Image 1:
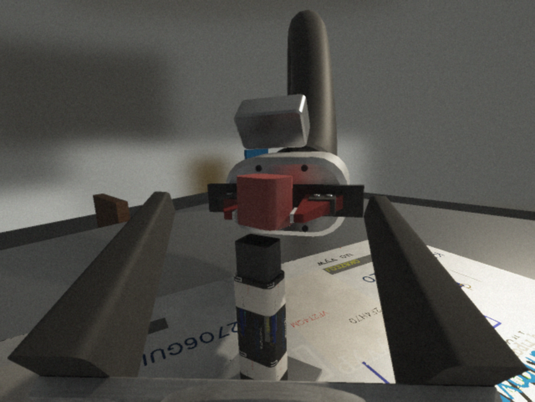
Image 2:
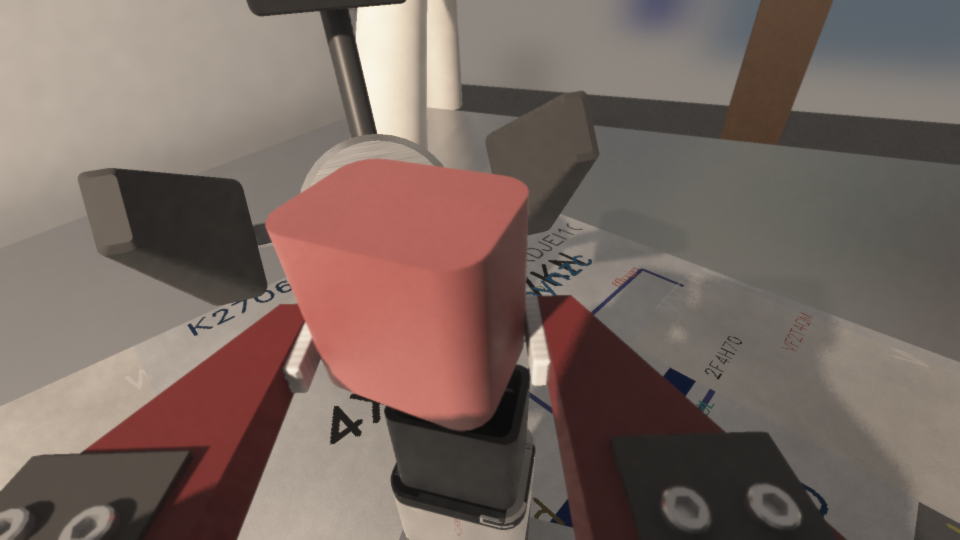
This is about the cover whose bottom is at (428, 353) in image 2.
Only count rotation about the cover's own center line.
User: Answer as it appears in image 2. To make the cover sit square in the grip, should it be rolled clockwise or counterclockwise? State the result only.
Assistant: counterclockwise

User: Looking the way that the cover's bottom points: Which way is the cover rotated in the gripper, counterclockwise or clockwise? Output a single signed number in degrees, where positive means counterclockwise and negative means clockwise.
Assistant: -24

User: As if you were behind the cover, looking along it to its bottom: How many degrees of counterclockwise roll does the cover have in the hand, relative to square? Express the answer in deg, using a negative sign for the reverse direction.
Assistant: -24

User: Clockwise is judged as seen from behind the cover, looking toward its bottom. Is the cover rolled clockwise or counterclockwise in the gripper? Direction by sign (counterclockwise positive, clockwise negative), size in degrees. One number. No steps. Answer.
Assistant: -24
